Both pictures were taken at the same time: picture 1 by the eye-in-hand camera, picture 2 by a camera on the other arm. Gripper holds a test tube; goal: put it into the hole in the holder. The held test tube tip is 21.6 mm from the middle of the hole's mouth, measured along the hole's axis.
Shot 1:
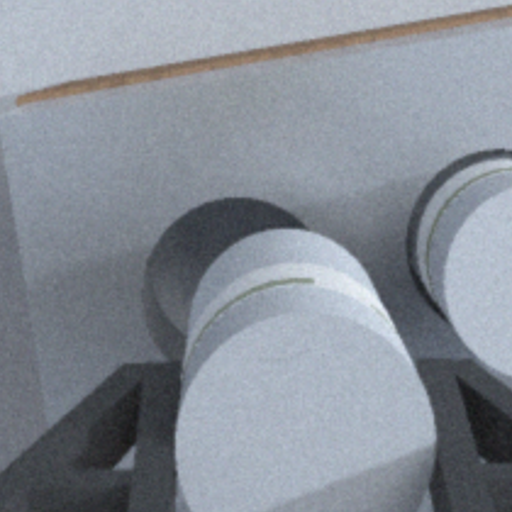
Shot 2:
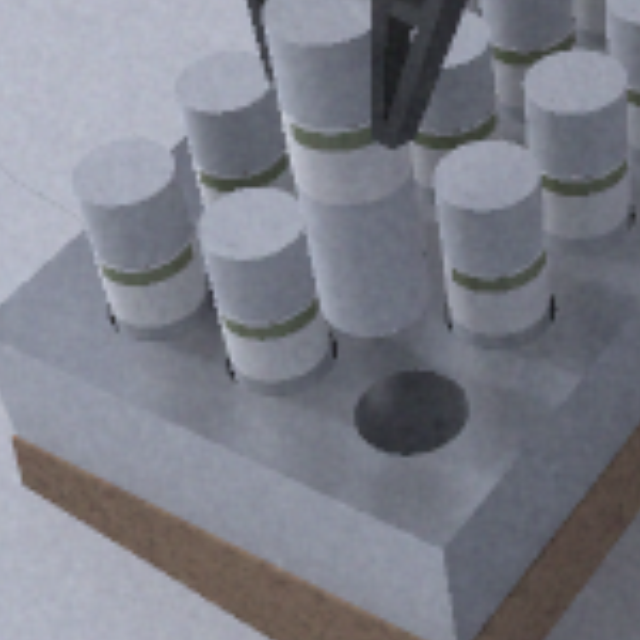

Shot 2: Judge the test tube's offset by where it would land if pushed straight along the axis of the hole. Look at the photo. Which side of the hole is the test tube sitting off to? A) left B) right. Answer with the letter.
A
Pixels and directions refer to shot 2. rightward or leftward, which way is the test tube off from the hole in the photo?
leftward
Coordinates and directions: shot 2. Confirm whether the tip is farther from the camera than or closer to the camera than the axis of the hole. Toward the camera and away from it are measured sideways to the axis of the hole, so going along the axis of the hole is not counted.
farther
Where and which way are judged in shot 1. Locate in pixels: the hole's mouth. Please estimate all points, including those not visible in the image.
(236, 292)
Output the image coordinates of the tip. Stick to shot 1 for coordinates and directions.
(285, 323)
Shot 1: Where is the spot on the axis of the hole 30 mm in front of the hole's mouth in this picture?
(238, 341)
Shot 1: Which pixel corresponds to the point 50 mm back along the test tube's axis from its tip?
(304, 437)
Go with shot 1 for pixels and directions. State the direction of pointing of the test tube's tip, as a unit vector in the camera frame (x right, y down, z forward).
[-0.08, 0.08, 0.99]
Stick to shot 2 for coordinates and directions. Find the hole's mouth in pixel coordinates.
(411, 412)
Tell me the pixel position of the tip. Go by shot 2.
(375, 301)
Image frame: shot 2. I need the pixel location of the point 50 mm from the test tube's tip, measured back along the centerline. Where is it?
(328, 20)
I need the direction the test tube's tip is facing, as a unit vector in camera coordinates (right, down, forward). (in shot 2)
[0.10, 0.65, 0.75]
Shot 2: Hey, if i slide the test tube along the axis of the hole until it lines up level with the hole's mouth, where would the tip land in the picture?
(392, 400)
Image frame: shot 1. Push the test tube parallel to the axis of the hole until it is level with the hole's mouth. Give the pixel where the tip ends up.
(279, 290)
